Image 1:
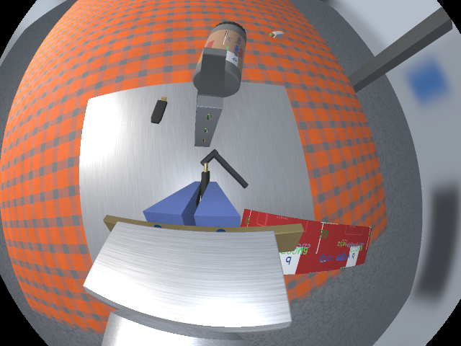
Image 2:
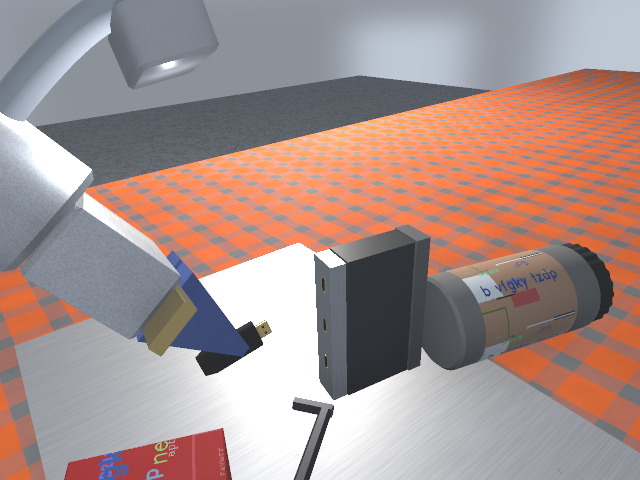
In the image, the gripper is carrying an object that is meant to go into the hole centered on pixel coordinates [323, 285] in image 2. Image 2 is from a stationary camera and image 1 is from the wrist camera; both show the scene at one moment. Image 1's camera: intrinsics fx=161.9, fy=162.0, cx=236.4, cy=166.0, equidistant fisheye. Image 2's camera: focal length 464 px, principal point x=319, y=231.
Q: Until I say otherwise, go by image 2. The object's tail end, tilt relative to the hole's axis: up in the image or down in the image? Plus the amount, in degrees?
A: Down, 12°
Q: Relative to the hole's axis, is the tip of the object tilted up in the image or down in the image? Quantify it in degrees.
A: Up, 12°
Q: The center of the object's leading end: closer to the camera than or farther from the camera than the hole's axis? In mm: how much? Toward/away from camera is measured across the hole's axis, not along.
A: Farther, 8.5 mm
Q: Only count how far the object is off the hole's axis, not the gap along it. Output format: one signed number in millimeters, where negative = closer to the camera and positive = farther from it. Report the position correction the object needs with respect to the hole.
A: -8.5
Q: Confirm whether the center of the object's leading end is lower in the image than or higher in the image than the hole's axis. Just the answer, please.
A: Lower
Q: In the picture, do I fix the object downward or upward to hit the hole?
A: Fix it upward in the picture.
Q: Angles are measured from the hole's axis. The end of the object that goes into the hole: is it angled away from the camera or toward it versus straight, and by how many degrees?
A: Toward the camera, 9°
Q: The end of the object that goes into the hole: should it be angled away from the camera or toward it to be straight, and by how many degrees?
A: Away from the camera, 9°
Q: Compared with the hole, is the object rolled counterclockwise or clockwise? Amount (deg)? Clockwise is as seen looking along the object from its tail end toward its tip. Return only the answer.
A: Counterclockwise, 14°
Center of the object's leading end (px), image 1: x=206, y=162
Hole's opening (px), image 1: x=209, y=117
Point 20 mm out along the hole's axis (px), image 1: x=207, y=141
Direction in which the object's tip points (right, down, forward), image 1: [0.05, -1.00, -0.07]
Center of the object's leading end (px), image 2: x=269, y=325
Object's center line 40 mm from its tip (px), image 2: x=200, y=366
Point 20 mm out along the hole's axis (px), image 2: x=290, y=295
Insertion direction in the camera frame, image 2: [0.88, -0.23, 0.41]
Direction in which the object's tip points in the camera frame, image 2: [0.84, -0.46, 0.29]
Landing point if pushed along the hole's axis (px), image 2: x=324, y=306
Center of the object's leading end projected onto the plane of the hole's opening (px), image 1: x=207, y=124
